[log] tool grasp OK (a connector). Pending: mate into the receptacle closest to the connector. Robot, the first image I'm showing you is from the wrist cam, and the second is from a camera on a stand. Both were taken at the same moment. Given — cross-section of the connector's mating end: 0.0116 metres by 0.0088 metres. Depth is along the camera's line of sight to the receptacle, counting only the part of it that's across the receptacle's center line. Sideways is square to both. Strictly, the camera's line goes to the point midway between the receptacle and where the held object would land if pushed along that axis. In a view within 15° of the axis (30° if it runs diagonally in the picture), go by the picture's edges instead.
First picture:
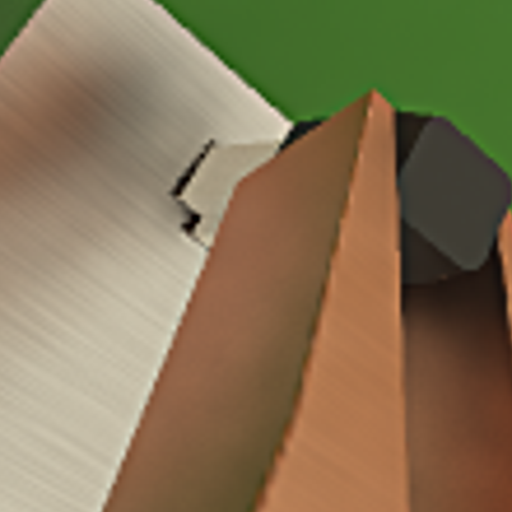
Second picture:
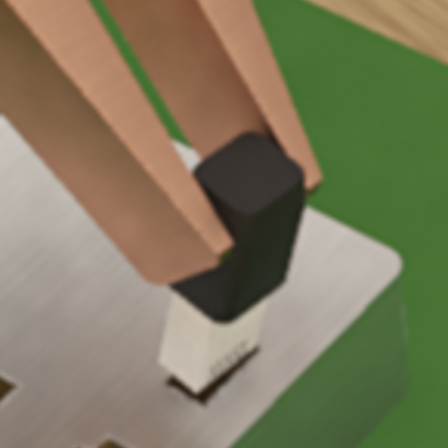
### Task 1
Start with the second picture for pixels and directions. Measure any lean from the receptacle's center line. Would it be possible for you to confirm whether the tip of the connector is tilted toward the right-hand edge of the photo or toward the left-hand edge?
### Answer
It is tilted toward the left-hand edge.

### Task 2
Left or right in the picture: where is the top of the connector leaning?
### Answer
Right

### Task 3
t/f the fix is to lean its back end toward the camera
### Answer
false
